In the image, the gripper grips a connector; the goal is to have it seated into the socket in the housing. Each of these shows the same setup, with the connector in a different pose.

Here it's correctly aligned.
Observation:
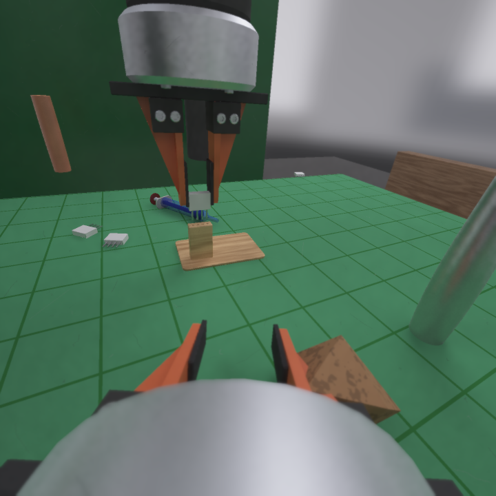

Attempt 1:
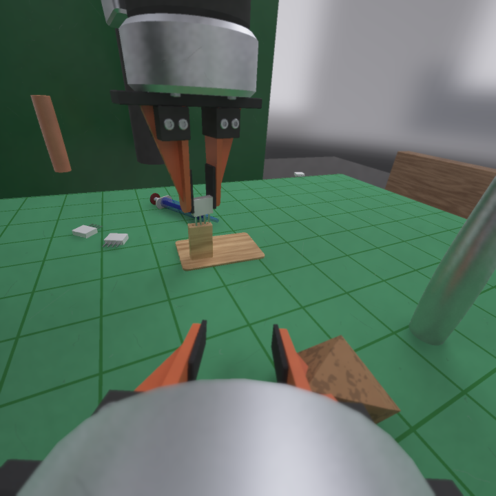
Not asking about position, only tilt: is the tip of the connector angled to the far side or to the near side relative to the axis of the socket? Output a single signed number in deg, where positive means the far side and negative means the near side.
0

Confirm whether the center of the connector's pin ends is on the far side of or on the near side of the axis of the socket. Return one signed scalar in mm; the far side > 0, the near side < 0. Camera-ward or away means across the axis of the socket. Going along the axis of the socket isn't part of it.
-2

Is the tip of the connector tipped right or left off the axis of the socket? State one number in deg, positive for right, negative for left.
1
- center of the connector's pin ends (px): (202, 224)
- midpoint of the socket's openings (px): (200, 224)
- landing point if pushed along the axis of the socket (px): (202, 225)
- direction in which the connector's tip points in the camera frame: [-0.05, 0.86, 0.50]

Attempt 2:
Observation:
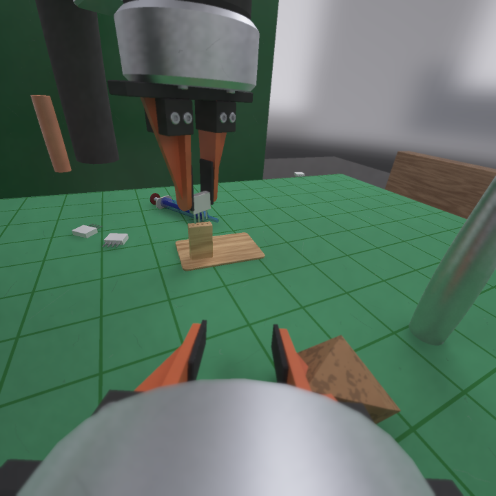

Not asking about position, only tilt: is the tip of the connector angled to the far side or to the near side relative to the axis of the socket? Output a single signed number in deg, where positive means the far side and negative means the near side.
1

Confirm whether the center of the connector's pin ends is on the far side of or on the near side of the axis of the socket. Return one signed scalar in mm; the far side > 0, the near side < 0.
-4

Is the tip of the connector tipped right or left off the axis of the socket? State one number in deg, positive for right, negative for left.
2
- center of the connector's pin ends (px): (201, 221)
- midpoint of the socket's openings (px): (200, 224)
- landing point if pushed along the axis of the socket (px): (201, 226)
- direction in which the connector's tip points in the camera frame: [-0.02, 0.85, 0.52]

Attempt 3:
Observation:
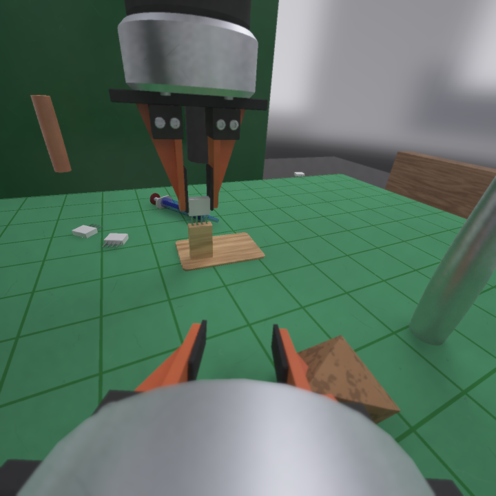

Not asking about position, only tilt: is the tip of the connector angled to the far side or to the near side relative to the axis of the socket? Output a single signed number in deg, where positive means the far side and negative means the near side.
0

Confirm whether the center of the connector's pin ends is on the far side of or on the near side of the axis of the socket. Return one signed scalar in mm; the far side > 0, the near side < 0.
-2

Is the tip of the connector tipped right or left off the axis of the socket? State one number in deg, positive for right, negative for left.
-1
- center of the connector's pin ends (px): (199, 224)
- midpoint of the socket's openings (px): (200, 224)
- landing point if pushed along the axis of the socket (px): (199, 225)
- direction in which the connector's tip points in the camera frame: [-0.07, 0.86, 0.51]

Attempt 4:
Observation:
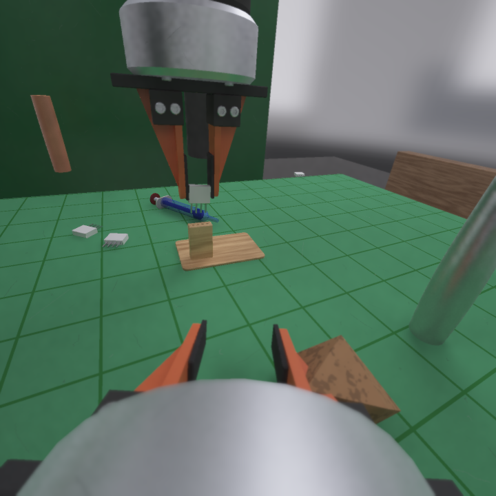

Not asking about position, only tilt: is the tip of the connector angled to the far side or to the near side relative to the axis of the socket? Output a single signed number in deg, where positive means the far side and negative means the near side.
-1

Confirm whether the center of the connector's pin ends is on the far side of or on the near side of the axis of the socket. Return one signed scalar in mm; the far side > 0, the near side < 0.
3

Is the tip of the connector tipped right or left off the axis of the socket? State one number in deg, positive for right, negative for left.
-4
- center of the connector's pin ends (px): (198, 212)
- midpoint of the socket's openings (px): (200, 224)
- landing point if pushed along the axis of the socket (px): (198, 222)
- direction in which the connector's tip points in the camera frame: [-0.13, 0.87, 0.47]

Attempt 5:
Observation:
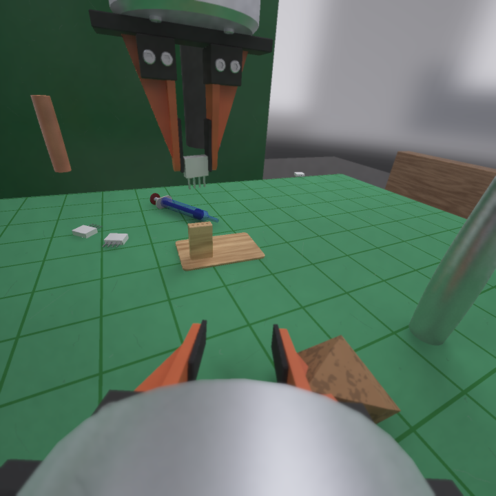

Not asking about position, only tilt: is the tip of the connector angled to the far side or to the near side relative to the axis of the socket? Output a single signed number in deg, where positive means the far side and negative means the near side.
3

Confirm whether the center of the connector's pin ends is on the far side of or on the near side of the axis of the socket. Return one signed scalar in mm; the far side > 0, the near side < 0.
-5

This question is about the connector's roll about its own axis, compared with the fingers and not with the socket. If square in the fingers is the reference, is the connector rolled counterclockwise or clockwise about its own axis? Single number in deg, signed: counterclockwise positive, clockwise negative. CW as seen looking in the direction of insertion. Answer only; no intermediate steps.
10

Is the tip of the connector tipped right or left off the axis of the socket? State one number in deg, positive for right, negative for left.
2
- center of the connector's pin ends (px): (197, 187)
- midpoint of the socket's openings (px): (200, 224)
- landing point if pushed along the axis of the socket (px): (198, 227)
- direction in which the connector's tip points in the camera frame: [-0.04, 0.83, 0.55]

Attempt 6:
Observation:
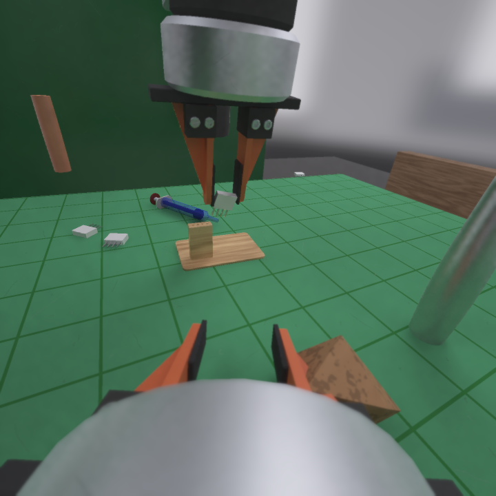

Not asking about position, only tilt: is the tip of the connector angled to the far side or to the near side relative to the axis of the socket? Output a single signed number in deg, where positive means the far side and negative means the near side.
13

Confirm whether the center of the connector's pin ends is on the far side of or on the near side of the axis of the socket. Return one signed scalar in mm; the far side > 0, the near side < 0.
6

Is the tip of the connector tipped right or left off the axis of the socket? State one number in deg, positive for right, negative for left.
-18
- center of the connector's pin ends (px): (218, 215)
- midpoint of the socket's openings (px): (200, 224)
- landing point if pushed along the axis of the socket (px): (218, 220)
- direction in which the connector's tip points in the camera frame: [-0.38, 0.70, 0.61]

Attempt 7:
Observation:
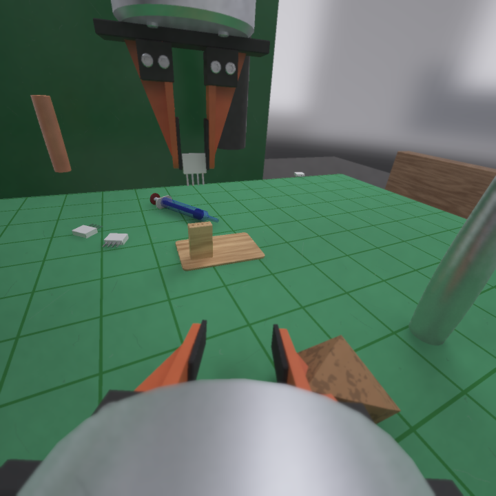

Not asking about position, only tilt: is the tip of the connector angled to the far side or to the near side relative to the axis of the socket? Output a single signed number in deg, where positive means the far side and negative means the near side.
-9

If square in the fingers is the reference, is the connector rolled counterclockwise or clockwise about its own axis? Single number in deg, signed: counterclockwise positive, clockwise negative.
6

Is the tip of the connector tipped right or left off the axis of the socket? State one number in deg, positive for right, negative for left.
2
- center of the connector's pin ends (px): (195, 185)
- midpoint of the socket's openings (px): (200, 224)
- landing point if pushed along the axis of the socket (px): (197, 224)
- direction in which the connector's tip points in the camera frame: [0.01, 0.92, 0.38]
